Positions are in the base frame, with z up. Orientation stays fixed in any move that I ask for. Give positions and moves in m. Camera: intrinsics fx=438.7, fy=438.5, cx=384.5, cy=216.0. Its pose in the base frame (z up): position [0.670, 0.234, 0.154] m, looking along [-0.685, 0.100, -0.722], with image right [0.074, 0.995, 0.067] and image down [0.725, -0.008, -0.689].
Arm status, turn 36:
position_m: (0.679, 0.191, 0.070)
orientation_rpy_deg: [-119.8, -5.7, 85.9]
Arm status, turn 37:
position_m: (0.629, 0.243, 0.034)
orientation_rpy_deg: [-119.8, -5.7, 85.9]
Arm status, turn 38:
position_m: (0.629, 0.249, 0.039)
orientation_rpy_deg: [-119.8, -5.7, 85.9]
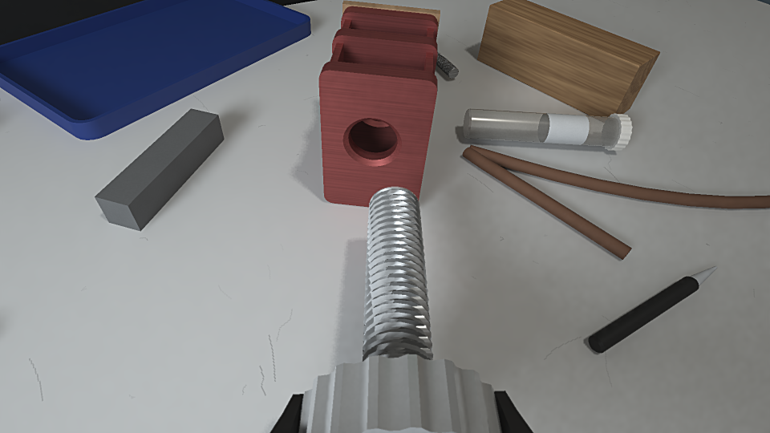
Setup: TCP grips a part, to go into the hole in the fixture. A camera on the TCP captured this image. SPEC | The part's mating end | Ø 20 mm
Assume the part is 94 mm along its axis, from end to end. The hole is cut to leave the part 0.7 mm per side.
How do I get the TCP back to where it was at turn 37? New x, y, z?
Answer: (0.629, 0.243, 0.034)

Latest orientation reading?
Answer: [-119.8, -5.7, 85.9]

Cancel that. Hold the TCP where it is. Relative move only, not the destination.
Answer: (0.000, 0.000, 0.000)
